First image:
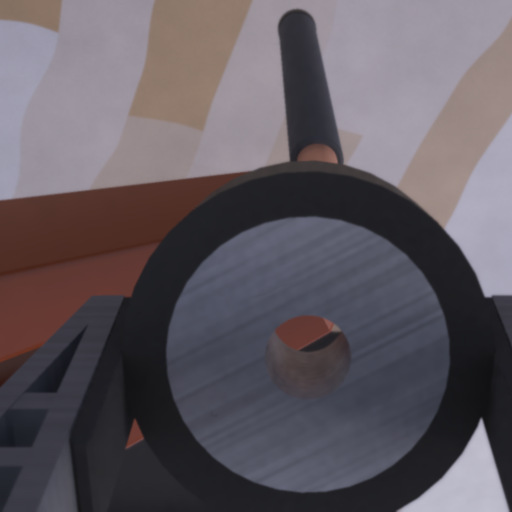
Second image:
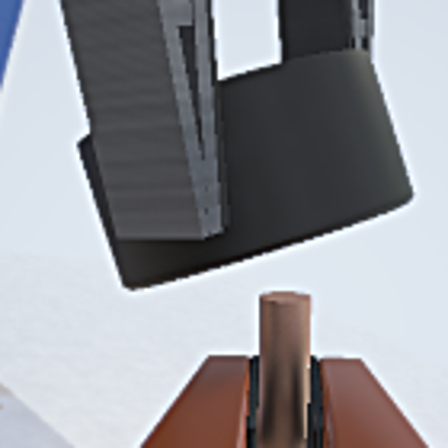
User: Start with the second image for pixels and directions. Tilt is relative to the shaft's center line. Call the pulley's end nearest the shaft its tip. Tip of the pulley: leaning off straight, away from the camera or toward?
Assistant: Toward
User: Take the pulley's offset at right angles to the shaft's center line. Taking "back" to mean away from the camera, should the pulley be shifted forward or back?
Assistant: back
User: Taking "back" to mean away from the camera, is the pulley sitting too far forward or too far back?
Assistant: too far forward
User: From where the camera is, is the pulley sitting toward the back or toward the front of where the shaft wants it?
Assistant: front
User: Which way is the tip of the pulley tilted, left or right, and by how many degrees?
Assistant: Right, 18.6 degrees
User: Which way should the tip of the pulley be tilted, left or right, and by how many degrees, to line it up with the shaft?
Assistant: Left, 18.6 degrees
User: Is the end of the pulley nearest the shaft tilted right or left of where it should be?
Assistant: right
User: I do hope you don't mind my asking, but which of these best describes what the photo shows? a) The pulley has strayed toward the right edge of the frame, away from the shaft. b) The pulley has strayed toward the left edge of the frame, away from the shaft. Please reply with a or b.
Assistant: b
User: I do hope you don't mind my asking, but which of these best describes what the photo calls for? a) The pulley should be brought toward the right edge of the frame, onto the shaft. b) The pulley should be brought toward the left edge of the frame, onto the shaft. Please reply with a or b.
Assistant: a
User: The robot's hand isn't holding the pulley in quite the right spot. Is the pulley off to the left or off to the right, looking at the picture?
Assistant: It's off to the left.
